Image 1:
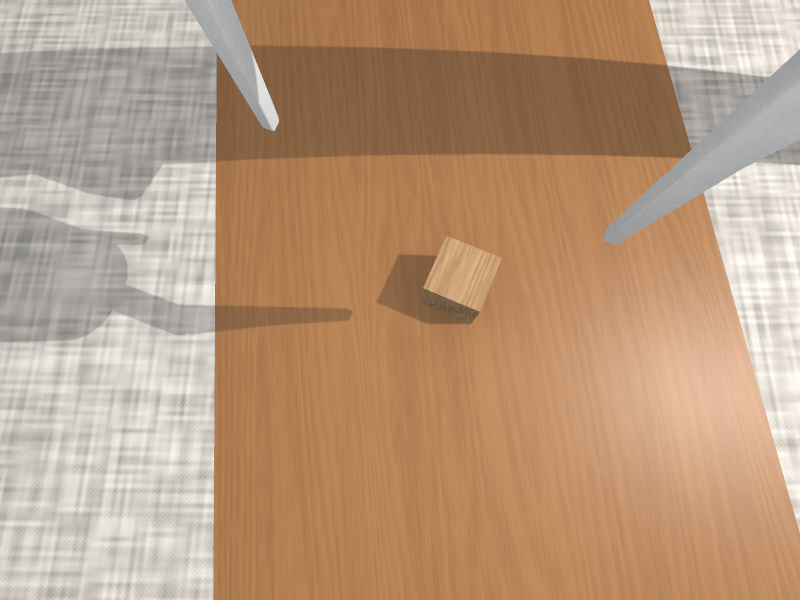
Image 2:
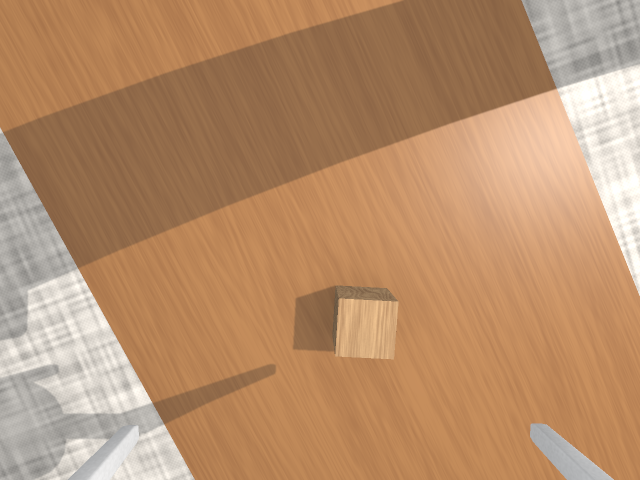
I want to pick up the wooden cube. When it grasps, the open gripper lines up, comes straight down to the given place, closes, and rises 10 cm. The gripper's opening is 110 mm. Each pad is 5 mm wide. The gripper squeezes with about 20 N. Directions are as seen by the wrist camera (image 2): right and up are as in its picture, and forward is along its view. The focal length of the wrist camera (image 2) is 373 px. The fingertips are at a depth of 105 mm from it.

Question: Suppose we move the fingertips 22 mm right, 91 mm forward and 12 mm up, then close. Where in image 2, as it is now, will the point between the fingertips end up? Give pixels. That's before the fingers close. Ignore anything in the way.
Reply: (370, 319)

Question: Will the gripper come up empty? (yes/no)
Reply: no

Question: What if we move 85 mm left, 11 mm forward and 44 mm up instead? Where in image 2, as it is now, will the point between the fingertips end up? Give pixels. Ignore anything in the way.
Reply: (60, 270)

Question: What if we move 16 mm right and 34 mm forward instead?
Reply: (374, 384)

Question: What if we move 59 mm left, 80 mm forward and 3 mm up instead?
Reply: (209, 342)

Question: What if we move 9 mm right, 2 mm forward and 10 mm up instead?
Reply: (365, 392)

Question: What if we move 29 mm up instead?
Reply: (337, 328)

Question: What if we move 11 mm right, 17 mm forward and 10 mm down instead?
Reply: (367, 433)

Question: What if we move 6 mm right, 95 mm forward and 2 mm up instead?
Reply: (340, 337)
